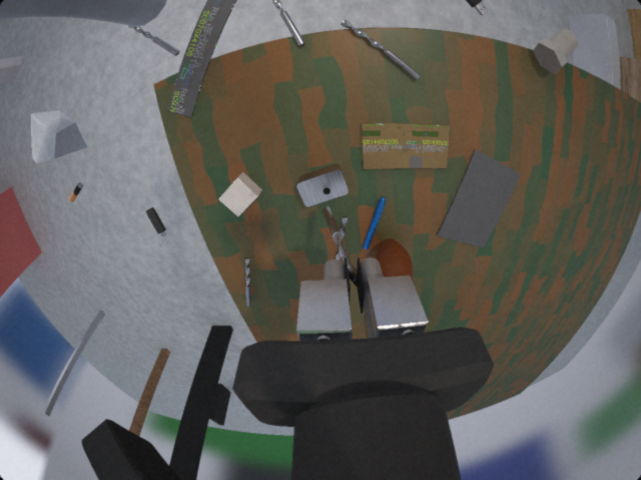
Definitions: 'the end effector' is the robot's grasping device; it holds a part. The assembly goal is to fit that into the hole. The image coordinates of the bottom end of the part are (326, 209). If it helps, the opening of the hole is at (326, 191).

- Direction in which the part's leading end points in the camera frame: [-0.19, -0.59, 0.79]
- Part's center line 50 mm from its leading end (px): (340, 244)
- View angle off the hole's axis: 21°
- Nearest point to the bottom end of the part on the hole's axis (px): (327, 202)
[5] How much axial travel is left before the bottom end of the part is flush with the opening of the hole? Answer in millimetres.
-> Can't tell exactly from this far: roughly 21 to 45 mm. A closer look would settle it.
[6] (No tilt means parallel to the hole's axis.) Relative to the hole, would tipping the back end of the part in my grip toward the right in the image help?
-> No
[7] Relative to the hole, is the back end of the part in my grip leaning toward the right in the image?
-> Yes
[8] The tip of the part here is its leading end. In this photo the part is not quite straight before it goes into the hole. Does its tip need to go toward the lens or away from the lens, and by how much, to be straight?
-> Away from the lens, 5°
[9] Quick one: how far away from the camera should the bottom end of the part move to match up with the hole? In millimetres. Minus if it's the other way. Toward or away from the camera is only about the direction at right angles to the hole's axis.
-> -6.2
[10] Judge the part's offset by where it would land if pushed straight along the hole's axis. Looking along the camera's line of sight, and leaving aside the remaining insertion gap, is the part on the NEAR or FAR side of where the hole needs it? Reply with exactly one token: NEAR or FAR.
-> FAR
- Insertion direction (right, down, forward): [0.01, -0.54, 0.84]
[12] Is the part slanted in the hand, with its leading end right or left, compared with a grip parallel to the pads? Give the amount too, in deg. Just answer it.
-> Left, 11°
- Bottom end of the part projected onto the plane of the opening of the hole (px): (325, 197)
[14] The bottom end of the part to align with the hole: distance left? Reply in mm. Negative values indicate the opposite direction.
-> -1.1
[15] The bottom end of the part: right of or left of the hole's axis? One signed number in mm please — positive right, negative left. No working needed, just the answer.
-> -1.1
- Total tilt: 12°
